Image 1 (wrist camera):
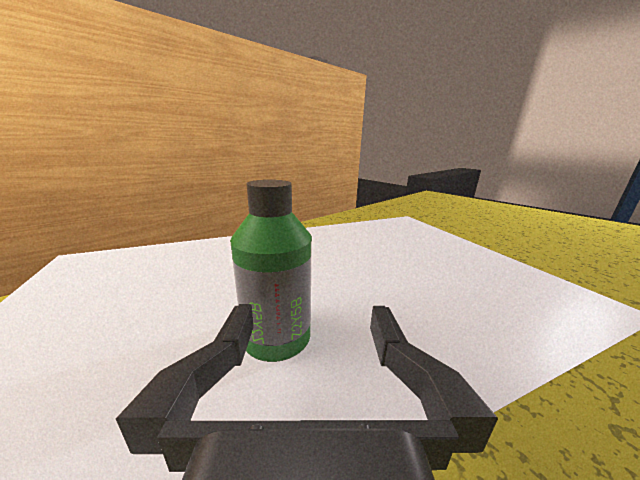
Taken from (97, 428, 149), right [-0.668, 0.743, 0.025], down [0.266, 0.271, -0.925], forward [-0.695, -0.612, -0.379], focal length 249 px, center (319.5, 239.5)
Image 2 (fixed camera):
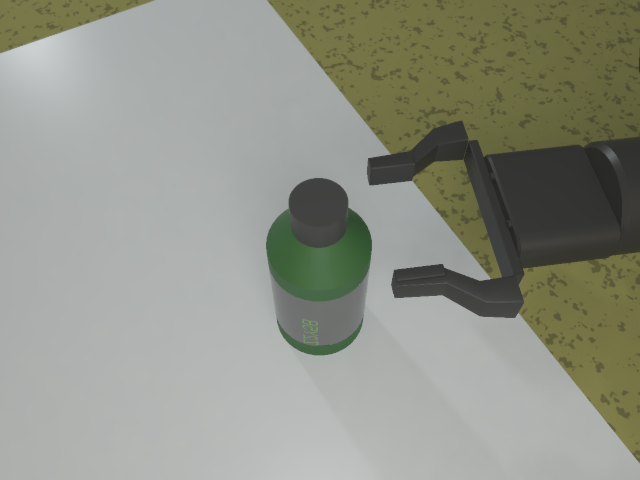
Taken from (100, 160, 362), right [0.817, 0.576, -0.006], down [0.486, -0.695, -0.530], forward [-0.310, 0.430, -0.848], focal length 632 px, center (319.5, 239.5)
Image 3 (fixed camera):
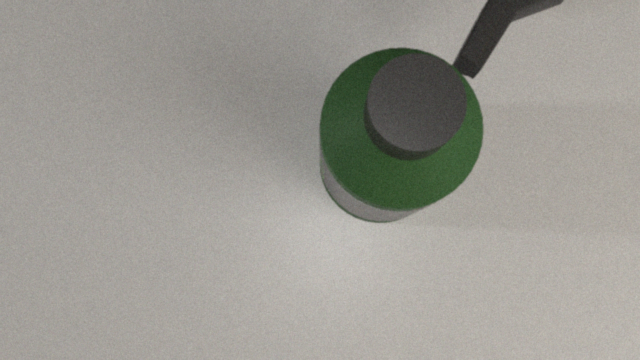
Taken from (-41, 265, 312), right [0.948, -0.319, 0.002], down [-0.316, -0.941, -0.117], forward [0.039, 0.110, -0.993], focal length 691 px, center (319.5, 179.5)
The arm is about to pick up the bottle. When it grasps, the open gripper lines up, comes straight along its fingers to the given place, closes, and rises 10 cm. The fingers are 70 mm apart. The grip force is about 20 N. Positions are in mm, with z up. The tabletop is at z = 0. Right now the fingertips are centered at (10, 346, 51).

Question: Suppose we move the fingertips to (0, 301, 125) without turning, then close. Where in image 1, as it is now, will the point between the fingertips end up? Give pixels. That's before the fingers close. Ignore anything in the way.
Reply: (271, 178)

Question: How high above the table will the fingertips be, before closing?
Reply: 125 mm

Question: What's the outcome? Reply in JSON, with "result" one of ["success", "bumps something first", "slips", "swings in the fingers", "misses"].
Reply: {"result": "success"}
